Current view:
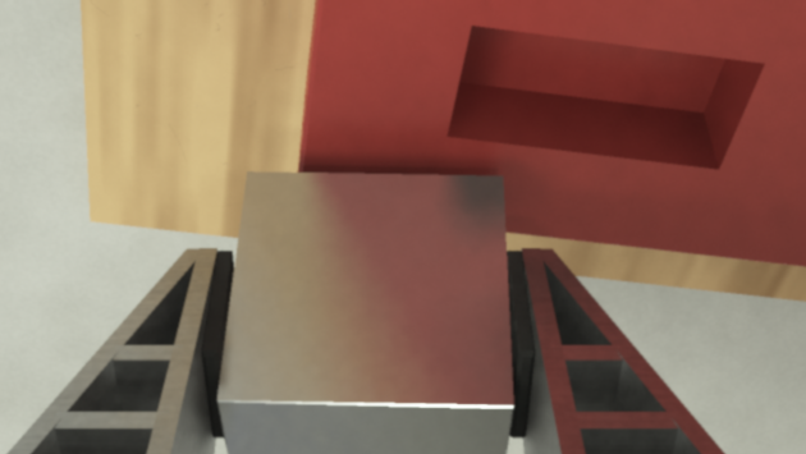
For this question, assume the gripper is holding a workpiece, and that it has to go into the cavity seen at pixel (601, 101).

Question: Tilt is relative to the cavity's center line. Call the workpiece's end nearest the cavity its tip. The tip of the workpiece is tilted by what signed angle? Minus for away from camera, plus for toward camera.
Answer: +6°
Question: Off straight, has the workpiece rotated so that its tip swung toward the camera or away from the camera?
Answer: Toward the camera
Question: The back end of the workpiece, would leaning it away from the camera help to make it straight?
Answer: No
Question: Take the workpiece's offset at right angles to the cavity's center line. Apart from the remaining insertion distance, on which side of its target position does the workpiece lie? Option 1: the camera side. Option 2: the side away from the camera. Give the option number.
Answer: 2
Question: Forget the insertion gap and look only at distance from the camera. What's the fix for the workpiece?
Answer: Move it toward the camera.
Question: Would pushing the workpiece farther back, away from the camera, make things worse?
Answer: Yes
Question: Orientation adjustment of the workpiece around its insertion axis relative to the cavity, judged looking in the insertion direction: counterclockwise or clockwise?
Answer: clockwise
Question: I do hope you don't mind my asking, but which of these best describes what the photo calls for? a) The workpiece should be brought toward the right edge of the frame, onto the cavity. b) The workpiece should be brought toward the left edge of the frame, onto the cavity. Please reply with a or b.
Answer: a
